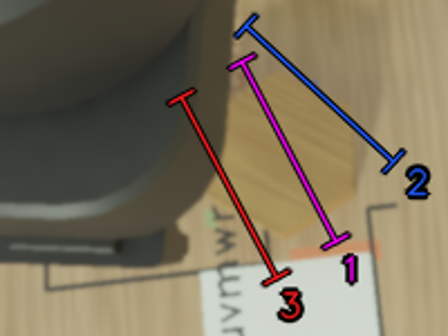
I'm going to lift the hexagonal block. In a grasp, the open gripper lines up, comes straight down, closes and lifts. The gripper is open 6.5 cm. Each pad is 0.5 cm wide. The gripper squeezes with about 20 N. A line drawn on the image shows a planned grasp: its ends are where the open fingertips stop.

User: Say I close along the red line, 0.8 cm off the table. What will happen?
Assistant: It slips out as the fingers close.
